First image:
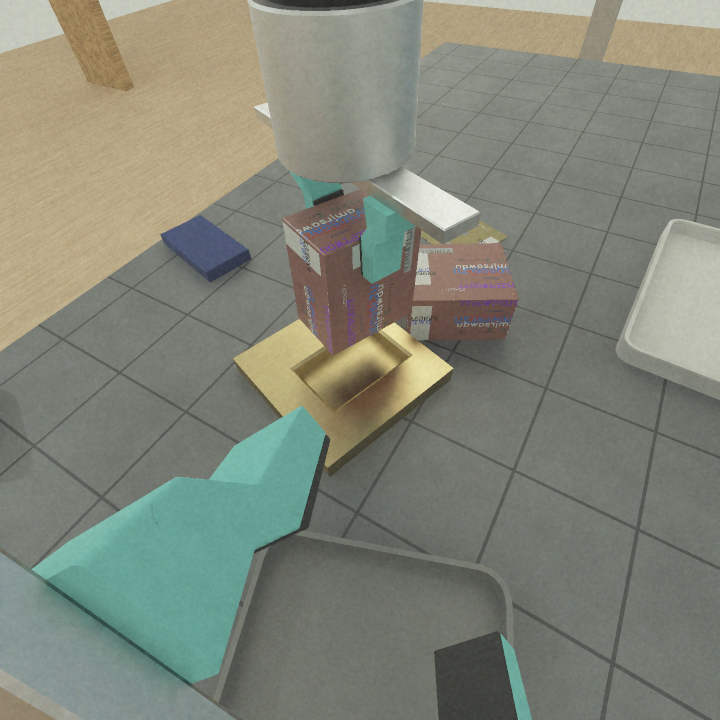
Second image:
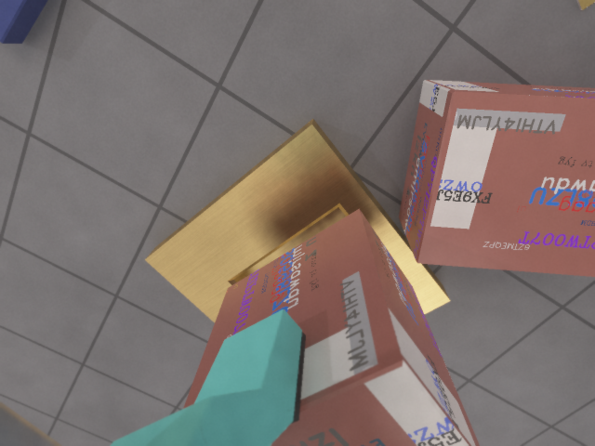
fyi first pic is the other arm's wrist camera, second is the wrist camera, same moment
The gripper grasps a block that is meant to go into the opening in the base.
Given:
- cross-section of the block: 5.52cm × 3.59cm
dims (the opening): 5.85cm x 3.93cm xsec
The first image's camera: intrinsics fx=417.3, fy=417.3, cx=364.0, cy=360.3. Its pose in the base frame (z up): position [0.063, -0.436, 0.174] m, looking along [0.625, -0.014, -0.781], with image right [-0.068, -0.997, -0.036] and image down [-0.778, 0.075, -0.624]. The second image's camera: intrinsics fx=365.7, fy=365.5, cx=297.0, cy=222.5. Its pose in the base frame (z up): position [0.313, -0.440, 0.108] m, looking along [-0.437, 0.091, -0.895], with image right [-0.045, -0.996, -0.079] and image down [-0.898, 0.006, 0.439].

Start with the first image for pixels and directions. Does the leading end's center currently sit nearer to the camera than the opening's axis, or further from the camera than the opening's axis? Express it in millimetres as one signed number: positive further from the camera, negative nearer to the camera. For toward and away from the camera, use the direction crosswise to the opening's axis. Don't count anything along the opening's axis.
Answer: +13.9
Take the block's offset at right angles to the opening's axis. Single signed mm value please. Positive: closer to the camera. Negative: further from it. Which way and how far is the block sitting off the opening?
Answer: -13.9
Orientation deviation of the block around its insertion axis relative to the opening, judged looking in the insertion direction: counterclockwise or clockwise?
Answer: clockwise
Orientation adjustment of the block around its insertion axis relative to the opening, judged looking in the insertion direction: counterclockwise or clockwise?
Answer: counterclockwise
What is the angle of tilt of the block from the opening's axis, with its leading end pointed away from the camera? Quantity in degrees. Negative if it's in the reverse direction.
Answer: -1
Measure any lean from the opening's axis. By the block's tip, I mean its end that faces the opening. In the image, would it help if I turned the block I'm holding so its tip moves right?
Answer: Yes
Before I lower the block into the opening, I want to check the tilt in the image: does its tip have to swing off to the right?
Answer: Yes
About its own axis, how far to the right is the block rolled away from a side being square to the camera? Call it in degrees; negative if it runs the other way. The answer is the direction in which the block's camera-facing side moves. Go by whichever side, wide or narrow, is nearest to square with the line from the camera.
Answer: +35
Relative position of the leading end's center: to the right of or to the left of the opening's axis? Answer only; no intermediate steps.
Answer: Right
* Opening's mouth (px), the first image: [351, 361]
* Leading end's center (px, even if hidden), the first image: [355, 316]
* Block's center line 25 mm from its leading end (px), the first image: [354, 282]
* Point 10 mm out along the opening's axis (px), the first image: [350, 351]
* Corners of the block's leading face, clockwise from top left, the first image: [300, 318], [374, 282], [410, 313], [333, 355]
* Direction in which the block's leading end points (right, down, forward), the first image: [0.00, 0.64, 0.77]
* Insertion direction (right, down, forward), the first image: [0.04, 0.62, 0.78]
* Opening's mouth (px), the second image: [311, 279]
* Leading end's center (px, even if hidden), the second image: [318, 286]
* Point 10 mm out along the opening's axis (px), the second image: [310, 293]
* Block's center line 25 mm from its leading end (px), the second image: [319, 335]
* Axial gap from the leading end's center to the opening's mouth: 24.6 mm
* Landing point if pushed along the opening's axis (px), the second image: [320, 251]
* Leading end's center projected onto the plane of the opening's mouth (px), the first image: [357, 343]
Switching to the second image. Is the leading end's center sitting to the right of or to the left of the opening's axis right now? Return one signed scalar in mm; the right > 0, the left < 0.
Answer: +3.1
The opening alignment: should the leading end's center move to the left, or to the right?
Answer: Left
